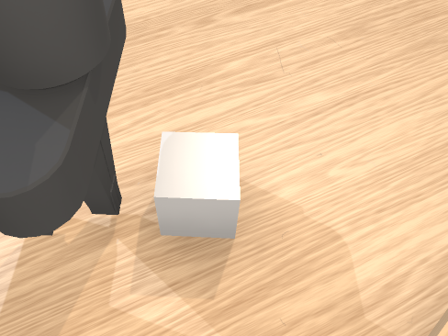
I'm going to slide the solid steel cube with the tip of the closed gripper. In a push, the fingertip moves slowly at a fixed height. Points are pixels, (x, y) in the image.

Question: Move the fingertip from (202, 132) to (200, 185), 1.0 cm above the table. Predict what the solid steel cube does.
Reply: It slides along with almost no turn.
